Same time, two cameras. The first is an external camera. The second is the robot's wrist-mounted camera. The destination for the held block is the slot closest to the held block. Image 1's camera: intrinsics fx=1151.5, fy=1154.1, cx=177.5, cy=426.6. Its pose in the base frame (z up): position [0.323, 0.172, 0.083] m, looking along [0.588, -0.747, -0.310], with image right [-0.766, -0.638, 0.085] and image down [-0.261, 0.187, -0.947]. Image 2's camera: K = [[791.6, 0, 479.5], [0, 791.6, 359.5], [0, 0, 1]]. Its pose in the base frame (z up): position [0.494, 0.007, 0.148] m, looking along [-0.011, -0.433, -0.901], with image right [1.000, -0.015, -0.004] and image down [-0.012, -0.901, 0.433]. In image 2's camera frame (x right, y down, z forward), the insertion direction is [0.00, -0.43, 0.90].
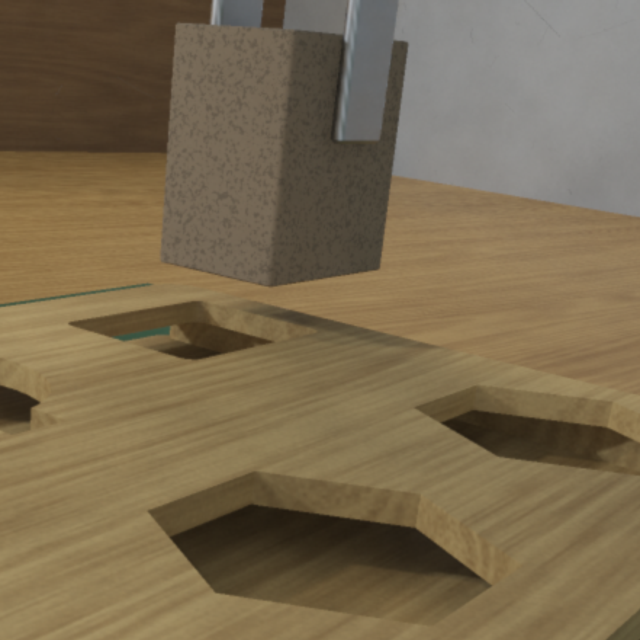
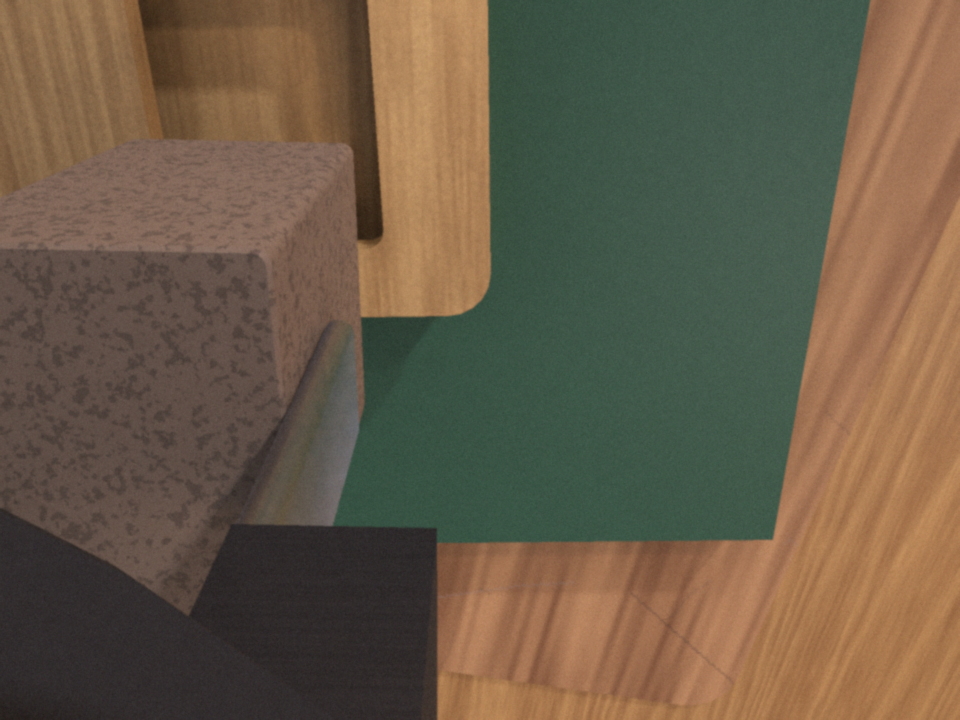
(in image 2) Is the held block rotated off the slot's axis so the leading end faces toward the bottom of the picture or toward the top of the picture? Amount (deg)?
0 deg

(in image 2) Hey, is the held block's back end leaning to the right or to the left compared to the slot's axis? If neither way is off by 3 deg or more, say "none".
none

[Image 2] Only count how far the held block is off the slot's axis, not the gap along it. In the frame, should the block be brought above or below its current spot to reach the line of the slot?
Above

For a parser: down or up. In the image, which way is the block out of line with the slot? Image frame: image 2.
down

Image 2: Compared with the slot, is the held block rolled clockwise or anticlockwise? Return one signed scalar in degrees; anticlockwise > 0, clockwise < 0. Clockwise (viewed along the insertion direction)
-2

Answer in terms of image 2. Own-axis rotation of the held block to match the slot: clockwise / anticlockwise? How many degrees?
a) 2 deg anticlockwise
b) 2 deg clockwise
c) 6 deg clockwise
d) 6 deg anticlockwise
a
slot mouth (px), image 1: [195, 327]
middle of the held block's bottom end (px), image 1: [272, 265]
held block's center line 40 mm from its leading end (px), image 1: [291, 70]
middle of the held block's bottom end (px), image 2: [254, 284]
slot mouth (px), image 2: [259, 104]
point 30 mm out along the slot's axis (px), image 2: [188, 143]
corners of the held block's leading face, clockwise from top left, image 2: [125, 138], [353, 142], [365, 409], [169, 406]
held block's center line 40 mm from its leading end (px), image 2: [151, 423]
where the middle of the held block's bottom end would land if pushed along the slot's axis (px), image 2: [272, 260]
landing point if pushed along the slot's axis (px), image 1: [266, 315]

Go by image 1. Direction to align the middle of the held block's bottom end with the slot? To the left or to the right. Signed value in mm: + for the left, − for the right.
14.5

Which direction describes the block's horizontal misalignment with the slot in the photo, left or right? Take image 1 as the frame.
Right
